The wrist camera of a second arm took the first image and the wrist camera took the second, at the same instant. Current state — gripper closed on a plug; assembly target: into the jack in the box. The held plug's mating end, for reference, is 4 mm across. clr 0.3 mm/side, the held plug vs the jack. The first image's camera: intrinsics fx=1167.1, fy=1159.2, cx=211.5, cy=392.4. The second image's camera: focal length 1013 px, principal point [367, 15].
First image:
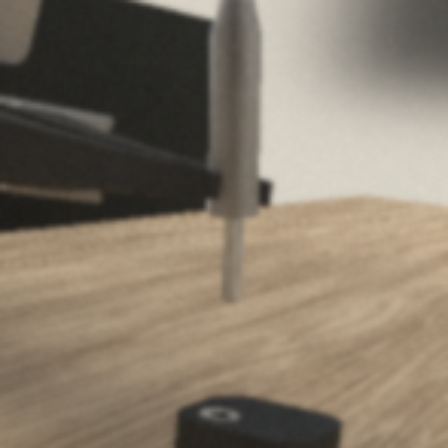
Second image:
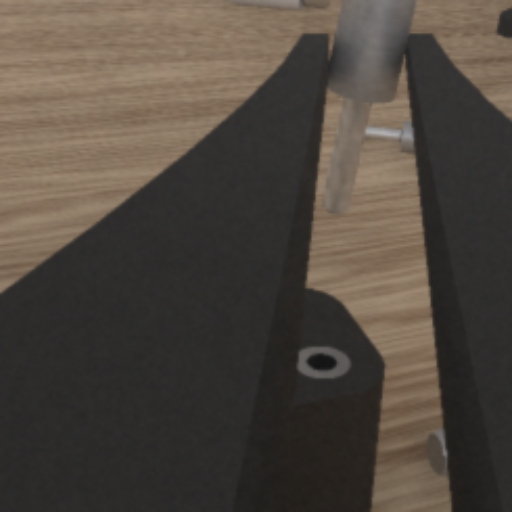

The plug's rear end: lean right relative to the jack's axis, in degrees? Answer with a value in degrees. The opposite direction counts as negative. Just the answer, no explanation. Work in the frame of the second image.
7
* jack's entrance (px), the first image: [220, 414]
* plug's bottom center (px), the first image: [232, 301]
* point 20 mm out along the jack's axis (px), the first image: [230, 321]
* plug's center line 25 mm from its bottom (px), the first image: [234, 179]
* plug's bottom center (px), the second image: [334, 210]
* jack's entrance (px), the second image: [321, 362]
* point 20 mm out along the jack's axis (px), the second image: [332, 236]
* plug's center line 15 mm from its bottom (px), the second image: [355, 110]
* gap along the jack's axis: 24.1 mm
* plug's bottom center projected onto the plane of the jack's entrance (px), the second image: [321, 362]
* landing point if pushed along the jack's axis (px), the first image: [220, 414]
